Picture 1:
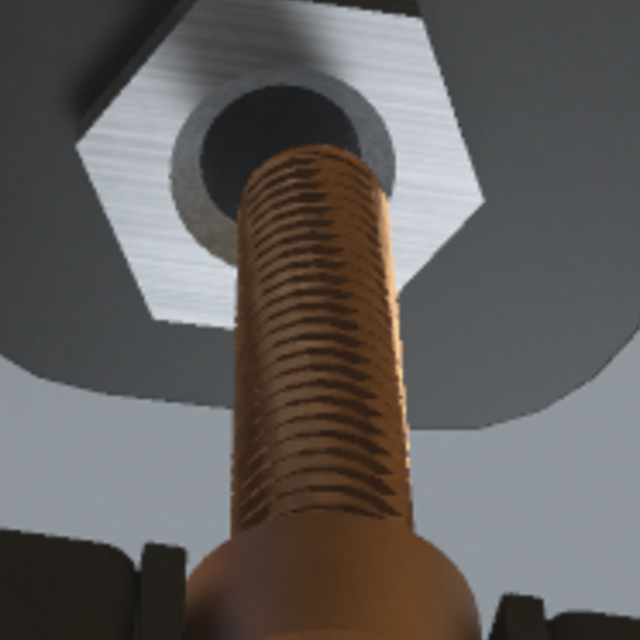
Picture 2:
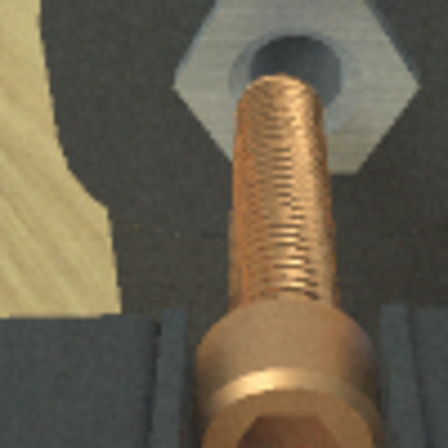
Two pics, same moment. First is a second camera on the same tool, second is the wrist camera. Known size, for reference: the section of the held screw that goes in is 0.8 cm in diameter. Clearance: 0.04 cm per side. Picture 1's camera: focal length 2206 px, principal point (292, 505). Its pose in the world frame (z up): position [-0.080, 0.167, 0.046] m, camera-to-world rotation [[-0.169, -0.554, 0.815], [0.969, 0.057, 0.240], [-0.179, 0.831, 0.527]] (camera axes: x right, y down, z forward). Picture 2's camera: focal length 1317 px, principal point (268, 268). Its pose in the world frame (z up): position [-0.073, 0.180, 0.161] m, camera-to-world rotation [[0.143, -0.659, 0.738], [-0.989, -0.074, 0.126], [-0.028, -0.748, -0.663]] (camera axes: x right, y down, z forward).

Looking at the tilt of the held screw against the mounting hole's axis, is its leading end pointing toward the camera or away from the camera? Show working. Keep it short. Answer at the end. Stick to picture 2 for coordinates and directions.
Leading end at (279, 111)
30 mm back along its center line: (284, 327)
If it were straight, that would be at (260, 351)
The difference has a component of 24.7 px toward the camera
At about 9.99 px/mm, that's 24.7 / 9.99 = 2.5 mm
Its tail end leans asin(2.5 / 30) = 5° that way, so its leading end points away from the camera
Final answer: Away
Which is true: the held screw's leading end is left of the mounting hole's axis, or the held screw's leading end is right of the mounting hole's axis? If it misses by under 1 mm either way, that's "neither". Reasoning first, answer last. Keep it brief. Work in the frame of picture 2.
Leading end at (279, 111), mounting hole at (295, 86)
Gap along the axis ≈ 3.9 mm
Pushed straight in, it lands at (281, 87)
Its miss has a component of 14.4 px left
Scale that way ≈ 10.99 px/mm
Offset = 14.4 / 10.99 = 1.3 mm
Final answer: Left
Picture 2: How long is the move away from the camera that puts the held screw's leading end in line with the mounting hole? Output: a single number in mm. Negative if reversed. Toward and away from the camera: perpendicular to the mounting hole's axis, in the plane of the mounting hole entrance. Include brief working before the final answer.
Picture 2: leading end at (279, 111), mounting hole at (295, 86)
Picture 1: leading end at (313, 207), mounting hole at (283, 174)
Let g be the gap along the axis, d the offset away from picture 2's camera, and s the offset to the right in picture 2
s ≈ -1.3 mm
In picture 2 it looks 2.3 mm out along the axis: 0.56 g + 0.83 d + 0.01 s = 2.3
In picture 1 it looks 2.0 mm out along the axis: 0.42 g - 0.83 d - 0.37 s = 2.0
Solving: g = 3.9 mm, d = 0.1 mm
Final answer: -0.1
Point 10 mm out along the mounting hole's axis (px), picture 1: (297, 258)
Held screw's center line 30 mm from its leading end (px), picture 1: (323, 564)
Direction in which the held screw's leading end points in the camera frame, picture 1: [-0.01, -0.60, 0.80]
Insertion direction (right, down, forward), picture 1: [-0.08, -0.55, 0.83]
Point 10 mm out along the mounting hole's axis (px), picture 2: (291, 152)
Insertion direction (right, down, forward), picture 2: [0.05, -0.66, 0.75]
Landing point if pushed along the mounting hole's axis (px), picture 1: (307, 176)
